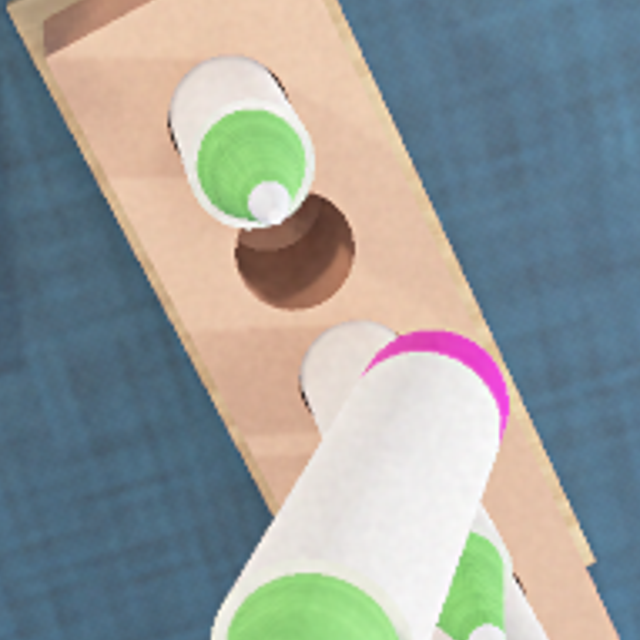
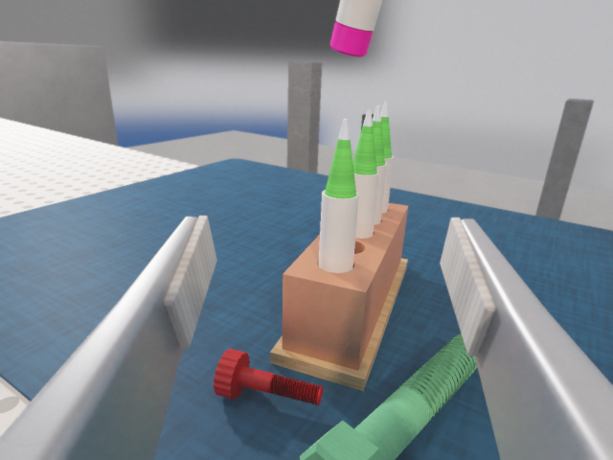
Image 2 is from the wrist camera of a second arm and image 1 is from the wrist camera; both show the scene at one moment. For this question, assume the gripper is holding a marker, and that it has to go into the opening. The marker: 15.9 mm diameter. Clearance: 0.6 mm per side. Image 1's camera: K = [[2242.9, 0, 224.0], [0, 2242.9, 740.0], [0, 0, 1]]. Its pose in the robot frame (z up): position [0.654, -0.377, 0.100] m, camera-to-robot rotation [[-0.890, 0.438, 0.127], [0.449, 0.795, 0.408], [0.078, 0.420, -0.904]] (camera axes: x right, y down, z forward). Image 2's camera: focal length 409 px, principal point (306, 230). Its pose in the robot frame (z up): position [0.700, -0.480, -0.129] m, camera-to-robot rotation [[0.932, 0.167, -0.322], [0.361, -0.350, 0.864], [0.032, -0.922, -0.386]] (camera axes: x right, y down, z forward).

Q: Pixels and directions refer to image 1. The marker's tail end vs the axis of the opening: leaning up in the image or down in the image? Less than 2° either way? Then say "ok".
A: ok
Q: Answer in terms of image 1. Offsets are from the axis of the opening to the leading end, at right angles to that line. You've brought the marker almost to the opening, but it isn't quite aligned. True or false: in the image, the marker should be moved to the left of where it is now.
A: True
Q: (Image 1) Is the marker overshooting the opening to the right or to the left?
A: right
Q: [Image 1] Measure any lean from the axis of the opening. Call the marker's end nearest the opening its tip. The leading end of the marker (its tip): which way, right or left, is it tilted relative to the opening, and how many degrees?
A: Right, 16.6°
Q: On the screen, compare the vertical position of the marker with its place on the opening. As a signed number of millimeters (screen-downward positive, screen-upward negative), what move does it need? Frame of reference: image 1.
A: +4.2 mm
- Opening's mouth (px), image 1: (295, 251)
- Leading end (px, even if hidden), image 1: (434, 401)
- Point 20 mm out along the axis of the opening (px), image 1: (310, 284)
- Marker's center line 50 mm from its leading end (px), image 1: (360, 558)
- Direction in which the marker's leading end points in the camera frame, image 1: [0.21, -0.40, 0.89]
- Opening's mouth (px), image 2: (348, 246)
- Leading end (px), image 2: (347, 51)
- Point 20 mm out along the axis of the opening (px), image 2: (351, 209)
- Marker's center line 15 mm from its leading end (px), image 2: (358, 12)
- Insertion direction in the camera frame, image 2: [-0.03, 0.92, 0.39]
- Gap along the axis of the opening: 90.0 mm
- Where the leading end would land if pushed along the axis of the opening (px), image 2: (335, 245)
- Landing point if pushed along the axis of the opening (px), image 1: (330, 221)
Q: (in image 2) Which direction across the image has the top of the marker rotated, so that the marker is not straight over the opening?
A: Right
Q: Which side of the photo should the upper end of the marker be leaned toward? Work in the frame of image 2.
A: The left.
